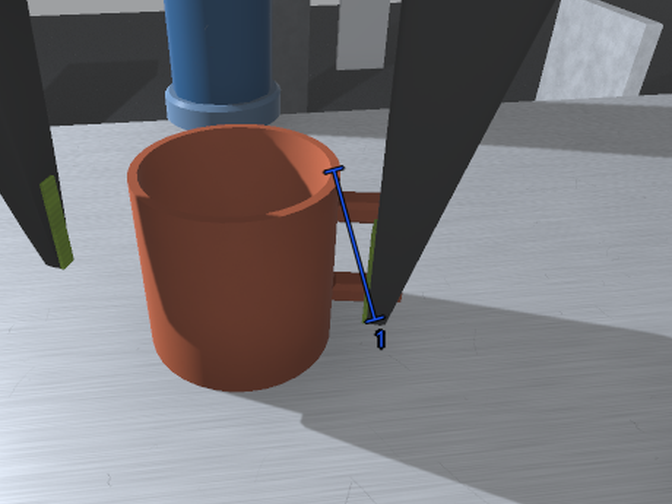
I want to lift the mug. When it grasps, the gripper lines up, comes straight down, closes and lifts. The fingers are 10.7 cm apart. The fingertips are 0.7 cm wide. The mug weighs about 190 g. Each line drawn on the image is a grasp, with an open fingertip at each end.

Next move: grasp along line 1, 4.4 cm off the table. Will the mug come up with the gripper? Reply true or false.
true
